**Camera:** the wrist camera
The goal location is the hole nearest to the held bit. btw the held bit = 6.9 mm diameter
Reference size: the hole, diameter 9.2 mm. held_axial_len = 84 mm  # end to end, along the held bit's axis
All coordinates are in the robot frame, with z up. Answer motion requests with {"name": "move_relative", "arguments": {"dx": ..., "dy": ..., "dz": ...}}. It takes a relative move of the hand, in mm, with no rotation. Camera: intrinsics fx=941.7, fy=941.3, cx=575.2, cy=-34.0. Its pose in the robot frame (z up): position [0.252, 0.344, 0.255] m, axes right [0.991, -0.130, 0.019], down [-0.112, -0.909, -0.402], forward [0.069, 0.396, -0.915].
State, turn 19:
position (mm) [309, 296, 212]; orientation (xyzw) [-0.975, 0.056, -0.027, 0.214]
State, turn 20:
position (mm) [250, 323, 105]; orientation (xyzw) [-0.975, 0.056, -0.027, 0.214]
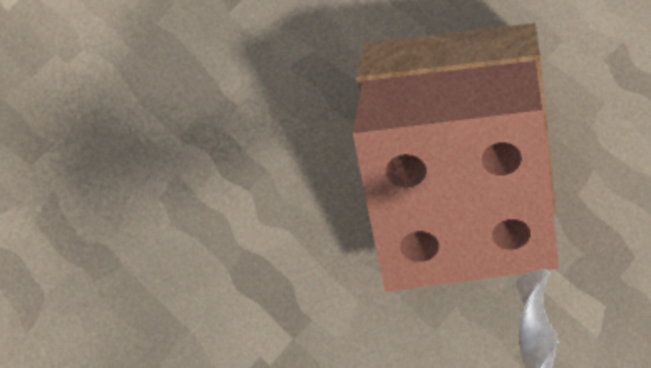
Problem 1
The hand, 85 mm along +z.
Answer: {"name": "move_relative", "arguments": {"dx": 0, "dy": 0, "dz": 85}}

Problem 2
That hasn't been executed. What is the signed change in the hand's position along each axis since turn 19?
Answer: [-59, 27, -107]

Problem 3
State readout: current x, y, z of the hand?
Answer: [250, 323, 105]

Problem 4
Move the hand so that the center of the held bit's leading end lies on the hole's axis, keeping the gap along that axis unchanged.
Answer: {"name": "move_relative", "arguments": {"dx": -4, "dy": -1, "dz": -2}}
